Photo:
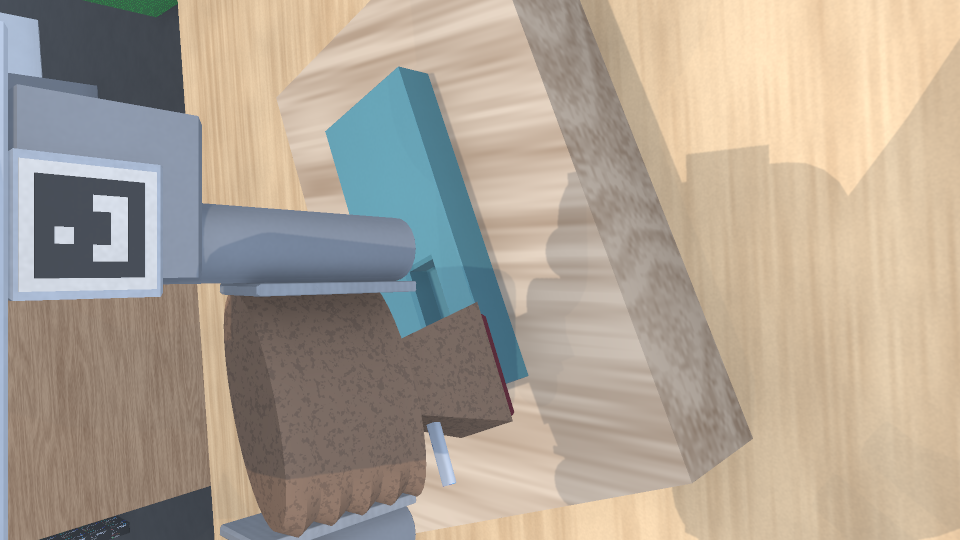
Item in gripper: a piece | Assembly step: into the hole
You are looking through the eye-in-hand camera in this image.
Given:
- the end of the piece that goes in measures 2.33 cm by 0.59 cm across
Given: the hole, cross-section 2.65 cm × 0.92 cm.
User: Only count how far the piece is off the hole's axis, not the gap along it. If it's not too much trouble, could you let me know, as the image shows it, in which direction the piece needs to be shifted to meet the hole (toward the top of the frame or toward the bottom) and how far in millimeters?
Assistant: Toward the top of the frame, 14.7 mm
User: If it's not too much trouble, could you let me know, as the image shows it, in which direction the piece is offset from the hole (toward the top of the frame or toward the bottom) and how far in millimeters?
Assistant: Toward the bottom of the frame, 14.7 mm
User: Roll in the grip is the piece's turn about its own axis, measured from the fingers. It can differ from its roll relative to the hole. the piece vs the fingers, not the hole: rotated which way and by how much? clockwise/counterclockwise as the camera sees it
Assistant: counterclockwise, 22°
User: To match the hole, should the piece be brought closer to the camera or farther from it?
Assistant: Farther
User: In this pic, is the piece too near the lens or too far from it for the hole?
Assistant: Too near
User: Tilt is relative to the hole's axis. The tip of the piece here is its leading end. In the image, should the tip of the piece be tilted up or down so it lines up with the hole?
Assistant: up
